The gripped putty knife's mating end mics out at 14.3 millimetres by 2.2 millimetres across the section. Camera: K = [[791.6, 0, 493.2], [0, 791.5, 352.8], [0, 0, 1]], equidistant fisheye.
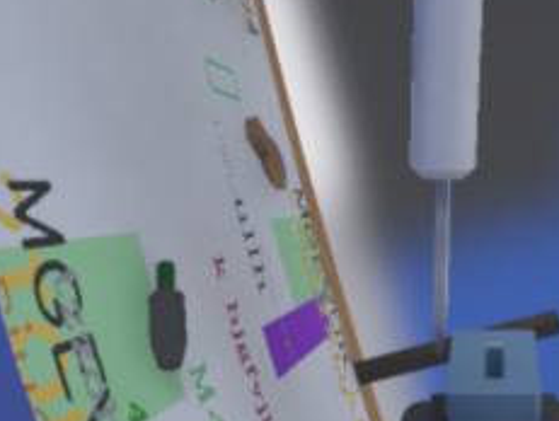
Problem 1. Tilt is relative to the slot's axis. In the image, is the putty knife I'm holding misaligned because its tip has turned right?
No
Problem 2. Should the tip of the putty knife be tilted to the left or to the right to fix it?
The tip should be tilted to the right.
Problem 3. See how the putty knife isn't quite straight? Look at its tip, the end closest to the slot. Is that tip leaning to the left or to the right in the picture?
Left
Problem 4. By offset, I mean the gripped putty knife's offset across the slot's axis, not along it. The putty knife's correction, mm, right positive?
11.3 mm
